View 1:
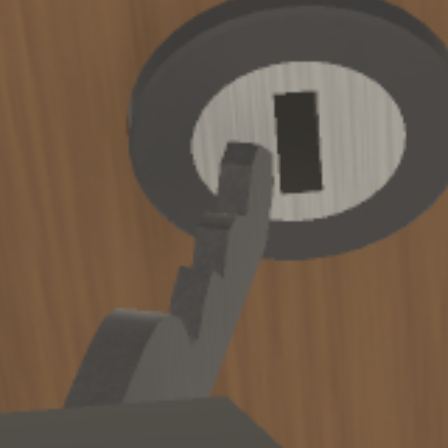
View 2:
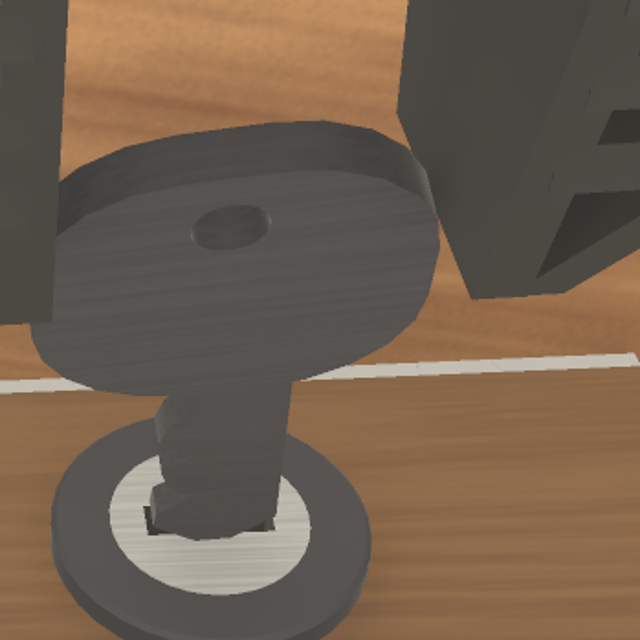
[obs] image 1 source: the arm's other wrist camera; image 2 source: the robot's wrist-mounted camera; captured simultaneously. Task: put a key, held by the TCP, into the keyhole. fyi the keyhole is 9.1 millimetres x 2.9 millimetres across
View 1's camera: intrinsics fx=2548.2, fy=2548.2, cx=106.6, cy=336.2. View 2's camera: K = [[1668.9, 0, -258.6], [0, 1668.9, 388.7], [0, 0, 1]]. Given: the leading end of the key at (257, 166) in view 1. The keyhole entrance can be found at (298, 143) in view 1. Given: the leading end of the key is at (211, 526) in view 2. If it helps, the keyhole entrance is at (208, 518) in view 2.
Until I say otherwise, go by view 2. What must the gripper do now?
Swing the key's back end 17 degrees further from the camera, pivoting on its leading end. Shift the key 2.9 mm further from the camera. Then guide it straight in.
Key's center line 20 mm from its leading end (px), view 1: (181, 361)
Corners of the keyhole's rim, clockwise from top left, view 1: (273, 93), (317, 89), (323, 190), (280, 194)
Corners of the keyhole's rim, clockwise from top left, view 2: (143, 506), (268, 501), (275, 531), (147, 535)
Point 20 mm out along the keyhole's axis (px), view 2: (234, 316)
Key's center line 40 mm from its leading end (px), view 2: (226, 199)
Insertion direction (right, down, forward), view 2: [0.11, 0.72, 0.69]
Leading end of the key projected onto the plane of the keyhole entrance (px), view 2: (208, 548)
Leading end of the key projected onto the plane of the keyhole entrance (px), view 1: (255, 141)
